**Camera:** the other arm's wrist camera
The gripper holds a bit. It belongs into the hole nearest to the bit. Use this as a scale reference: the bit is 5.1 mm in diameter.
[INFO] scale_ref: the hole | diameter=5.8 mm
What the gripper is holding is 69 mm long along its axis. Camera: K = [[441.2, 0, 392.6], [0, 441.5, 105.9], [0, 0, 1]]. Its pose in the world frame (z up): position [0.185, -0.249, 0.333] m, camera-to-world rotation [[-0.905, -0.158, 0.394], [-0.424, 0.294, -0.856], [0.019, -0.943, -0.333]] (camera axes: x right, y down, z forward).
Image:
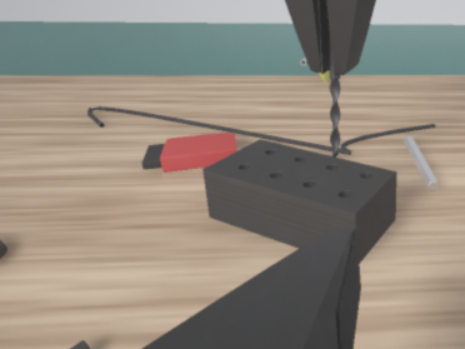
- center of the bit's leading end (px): (335, 155)
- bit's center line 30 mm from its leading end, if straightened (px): (333, 96)
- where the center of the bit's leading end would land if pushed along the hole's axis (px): (335, 163)

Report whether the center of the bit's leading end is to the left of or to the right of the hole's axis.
right

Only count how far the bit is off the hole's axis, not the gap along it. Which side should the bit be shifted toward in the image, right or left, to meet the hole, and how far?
Left, 2 mm

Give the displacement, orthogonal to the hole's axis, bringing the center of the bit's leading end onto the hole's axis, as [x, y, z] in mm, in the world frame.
[-0.7, 4.0, 0.0]
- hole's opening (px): (332, 166)
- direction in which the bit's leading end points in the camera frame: [-0.04, 0.95, 0.30]

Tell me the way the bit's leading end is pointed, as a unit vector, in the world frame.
[0.00, 0.04, -1.00]

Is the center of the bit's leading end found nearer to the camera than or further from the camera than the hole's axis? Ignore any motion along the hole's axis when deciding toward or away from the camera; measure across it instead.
further

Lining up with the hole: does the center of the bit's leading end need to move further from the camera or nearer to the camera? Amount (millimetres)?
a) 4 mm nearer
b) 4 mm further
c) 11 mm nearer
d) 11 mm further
a
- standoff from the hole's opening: 4 mm
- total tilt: 2°
